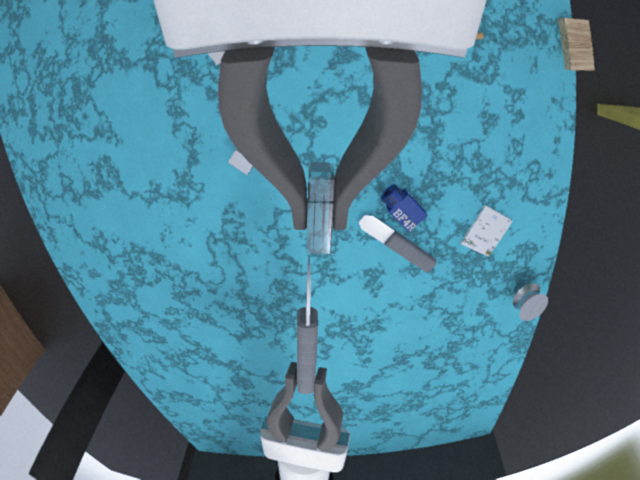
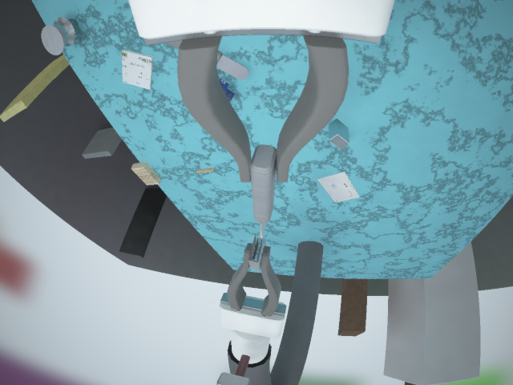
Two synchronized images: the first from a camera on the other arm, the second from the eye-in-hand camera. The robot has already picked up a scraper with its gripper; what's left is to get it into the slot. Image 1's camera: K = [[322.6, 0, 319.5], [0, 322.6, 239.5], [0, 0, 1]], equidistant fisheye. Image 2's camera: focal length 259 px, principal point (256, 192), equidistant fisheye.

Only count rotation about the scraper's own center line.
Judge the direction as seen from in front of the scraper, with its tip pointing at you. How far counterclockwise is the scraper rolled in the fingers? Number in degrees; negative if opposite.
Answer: 14
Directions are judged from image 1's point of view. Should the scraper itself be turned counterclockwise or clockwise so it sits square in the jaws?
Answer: Clockwise
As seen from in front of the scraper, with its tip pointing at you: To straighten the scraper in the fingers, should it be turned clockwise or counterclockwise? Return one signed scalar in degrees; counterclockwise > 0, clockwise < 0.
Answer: -14
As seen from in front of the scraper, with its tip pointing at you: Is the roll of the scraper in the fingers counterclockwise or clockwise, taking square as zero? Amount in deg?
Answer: 14° counterclockwise
